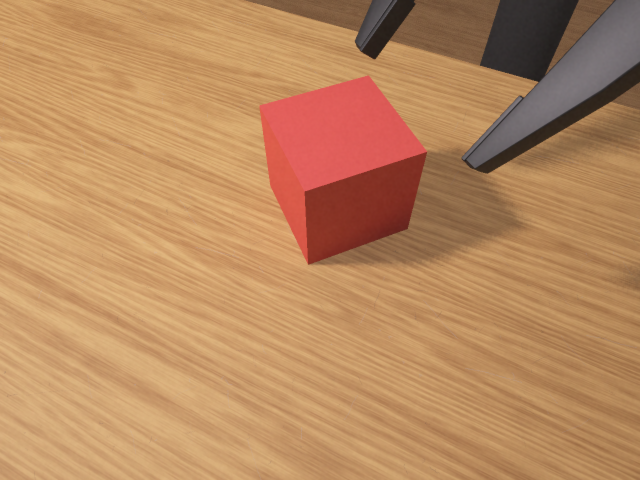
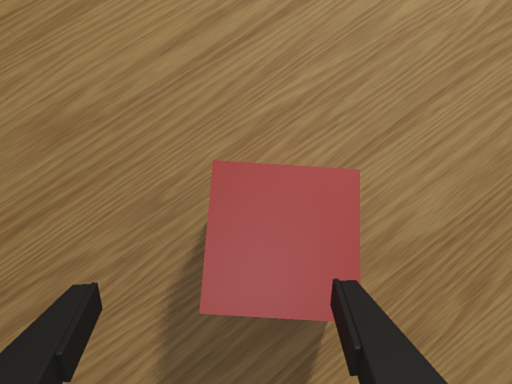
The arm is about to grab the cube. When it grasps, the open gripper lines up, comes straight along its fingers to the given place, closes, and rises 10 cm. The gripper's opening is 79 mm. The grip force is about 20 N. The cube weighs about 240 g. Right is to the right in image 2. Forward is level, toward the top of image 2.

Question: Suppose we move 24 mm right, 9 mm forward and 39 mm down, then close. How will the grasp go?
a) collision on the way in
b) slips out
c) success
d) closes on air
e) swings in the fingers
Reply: c
